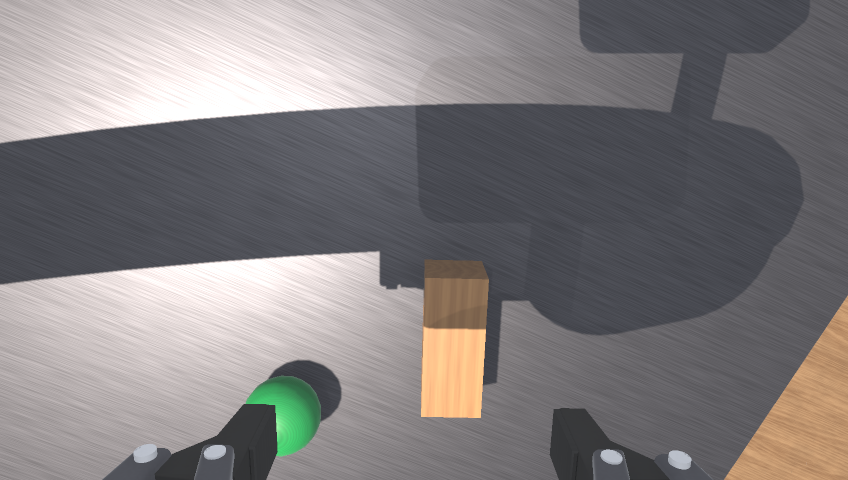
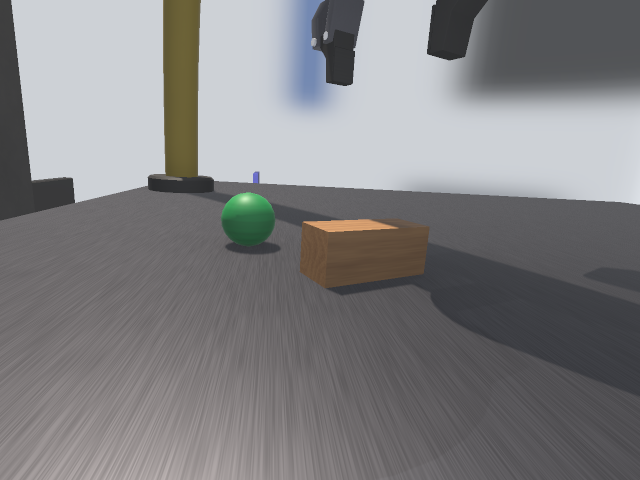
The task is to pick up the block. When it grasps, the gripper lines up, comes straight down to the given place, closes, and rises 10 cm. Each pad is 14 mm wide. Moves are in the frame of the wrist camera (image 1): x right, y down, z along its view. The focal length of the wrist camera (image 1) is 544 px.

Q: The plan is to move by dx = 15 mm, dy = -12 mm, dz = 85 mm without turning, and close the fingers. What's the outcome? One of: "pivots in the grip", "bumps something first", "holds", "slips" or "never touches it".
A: holds
